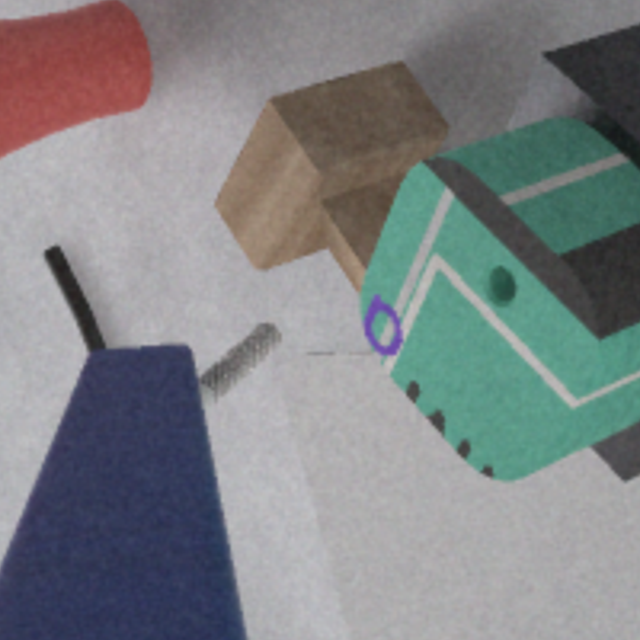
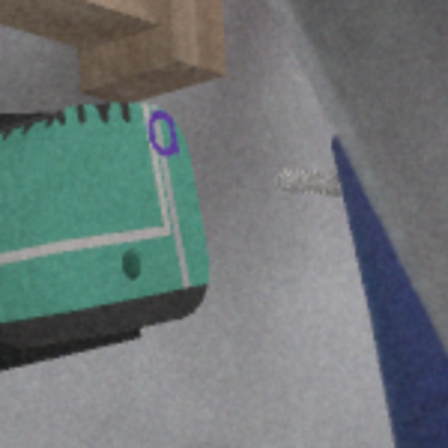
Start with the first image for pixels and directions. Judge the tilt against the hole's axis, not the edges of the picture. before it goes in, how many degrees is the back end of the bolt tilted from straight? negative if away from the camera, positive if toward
+21°
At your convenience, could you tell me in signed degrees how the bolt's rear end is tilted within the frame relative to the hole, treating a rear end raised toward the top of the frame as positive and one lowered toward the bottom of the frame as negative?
-13°
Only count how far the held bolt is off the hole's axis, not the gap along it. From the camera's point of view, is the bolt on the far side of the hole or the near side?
The far side
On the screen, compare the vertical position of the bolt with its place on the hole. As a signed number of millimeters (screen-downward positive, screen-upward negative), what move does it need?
+3.7 mm
